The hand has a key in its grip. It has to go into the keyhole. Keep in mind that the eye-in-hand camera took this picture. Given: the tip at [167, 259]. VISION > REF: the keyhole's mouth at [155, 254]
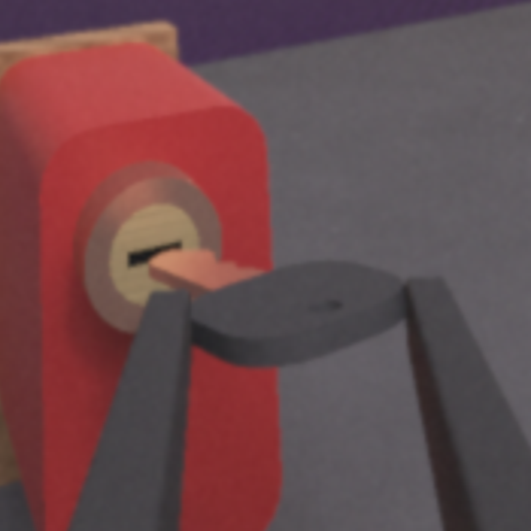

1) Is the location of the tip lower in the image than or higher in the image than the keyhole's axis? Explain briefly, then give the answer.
Tip at [167, 259], keyhole at [155, 254]
Gap along the axis ≈ 9.2 mm
Pushed straight in, it lands at [150, 236]
Its miss has a component of 18.0 px toward the top of the picture
Scale that way ≈ 6.8 px/mm
Offset = 18.0 / 6.8 = 2.6 mm
Final answer: Higher
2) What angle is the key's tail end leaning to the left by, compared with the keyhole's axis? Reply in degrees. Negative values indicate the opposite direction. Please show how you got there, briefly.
Tip at [167, 259]
30 mm back along its center line: [264, 296]
If it were straight, that would be at [237, 353]
The difference has a component of 29.3 px to the right
At about 7.51 px/mm, that's 29.3 / 7.51 = 3.9 mm
Its tail end leans asin(3.9 / 30) = 7° that way, so its tip points to the left
Final answer: -7
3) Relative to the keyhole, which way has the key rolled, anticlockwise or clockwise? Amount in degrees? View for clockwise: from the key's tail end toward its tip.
1 deg anticlockwise
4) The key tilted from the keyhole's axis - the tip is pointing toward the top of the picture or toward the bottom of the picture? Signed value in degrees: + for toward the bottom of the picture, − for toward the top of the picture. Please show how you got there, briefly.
Tip at [167, 259]
30 mm back along its center line: [264, 296]
If it were straight, that would be at [237, 353]
The difference has a component of 47.7 px toward the top of the picture
At about 8.67 px/mm, that's 47.7 / 8.67 = 5.5 mm
Its tail end leans asin(5.5 / 30) = 11° that way, so its tip points toward the bottom of the picture
Final answer: 11
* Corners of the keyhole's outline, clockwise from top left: [127, 252], [181, 240], [182, 255], [127, 268]
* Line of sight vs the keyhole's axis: 27 deg
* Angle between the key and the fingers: 35 deg
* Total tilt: 13 deg
